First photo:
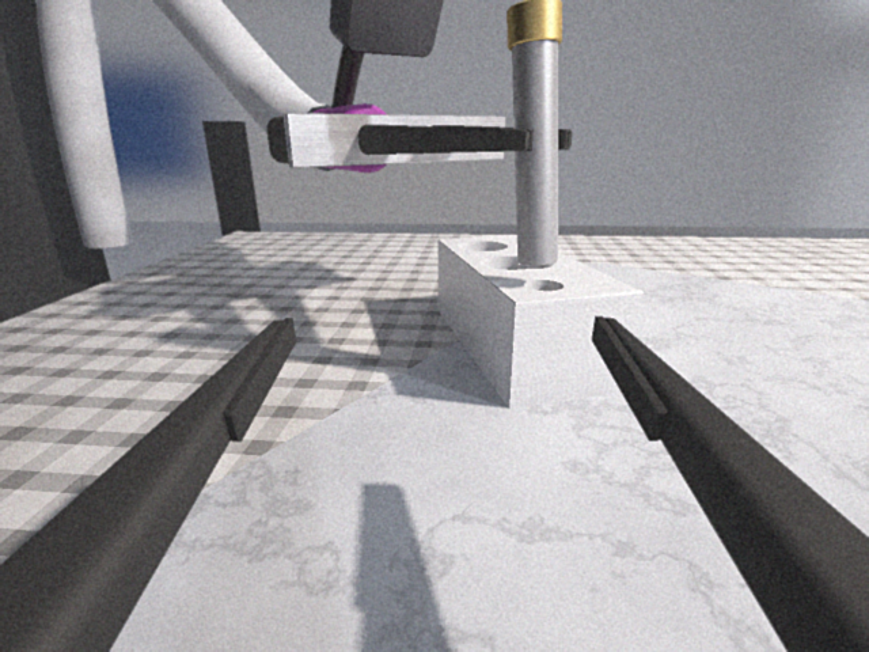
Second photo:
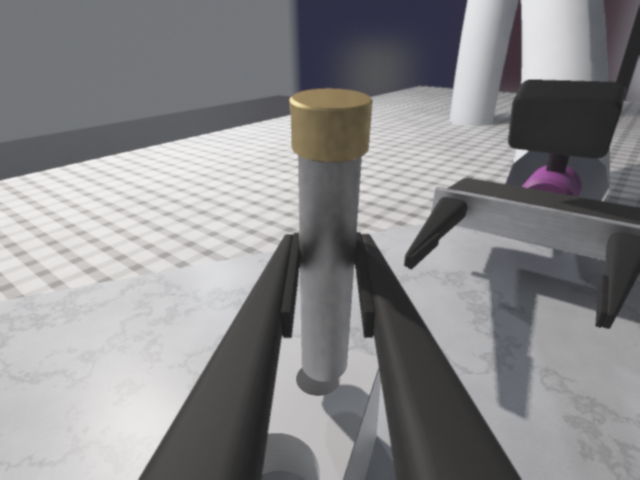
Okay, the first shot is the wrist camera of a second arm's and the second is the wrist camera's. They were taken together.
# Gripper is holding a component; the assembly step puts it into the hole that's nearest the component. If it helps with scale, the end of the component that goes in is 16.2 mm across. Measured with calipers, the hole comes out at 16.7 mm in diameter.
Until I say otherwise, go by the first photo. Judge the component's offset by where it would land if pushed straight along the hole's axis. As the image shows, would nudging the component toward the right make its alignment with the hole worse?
No
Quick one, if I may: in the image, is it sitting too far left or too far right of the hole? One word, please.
left
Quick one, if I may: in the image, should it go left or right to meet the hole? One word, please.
right
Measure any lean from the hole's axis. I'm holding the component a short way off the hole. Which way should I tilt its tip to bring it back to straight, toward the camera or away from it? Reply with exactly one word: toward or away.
away
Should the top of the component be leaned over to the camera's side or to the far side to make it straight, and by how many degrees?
To the camera's side, 3 degrees.
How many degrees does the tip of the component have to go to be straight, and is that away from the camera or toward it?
3°, away from the camera
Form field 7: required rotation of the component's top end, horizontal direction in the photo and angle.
Right, 5°
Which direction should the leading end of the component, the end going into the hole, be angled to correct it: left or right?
left
